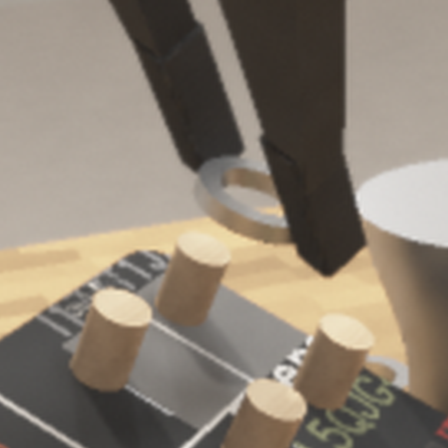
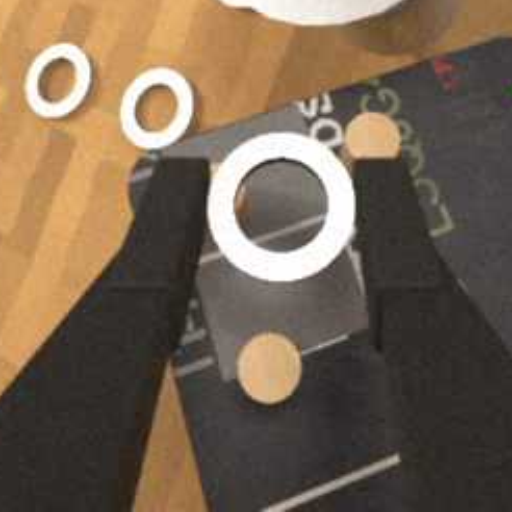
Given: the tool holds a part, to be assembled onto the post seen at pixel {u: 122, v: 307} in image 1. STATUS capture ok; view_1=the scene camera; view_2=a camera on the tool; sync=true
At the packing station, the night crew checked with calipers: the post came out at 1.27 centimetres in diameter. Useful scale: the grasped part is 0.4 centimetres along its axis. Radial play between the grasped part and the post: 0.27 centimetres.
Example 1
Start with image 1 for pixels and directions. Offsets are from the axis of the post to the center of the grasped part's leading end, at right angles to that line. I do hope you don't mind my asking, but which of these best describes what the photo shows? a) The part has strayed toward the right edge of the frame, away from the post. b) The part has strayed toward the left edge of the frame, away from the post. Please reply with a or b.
a

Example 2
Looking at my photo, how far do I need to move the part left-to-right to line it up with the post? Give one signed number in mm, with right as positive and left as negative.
-18.3 mm

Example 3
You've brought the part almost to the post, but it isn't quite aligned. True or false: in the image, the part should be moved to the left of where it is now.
True

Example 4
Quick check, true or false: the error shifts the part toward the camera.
False
